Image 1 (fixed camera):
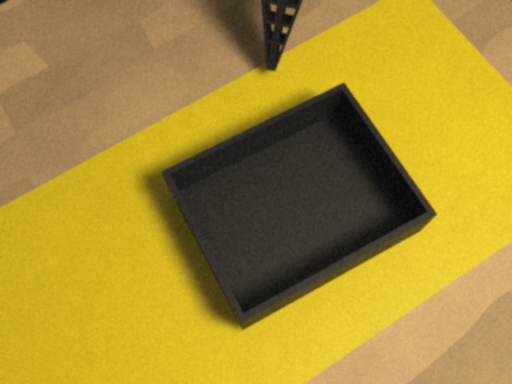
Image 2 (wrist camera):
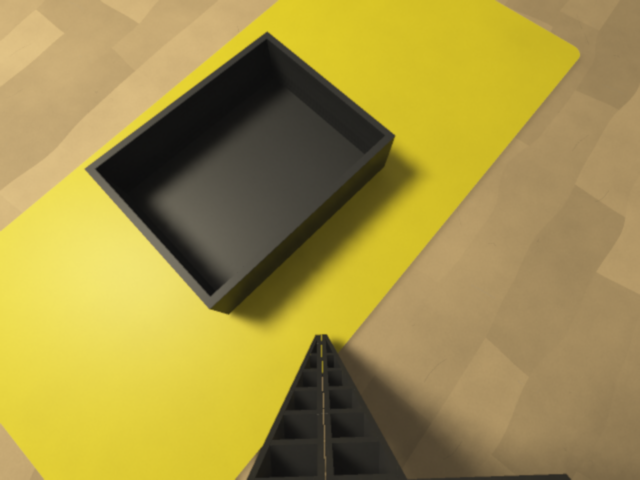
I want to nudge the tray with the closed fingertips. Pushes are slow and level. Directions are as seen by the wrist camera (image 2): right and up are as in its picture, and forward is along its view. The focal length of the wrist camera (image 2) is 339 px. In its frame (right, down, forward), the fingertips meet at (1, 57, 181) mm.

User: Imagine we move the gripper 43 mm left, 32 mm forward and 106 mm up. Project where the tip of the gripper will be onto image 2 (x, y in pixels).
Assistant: (252, 162)

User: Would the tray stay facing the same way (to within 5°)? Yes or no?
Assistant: Yes

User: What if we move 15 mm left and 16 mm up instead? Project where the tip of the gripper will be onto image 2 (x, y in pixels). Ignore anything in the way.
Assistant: (293, 316)
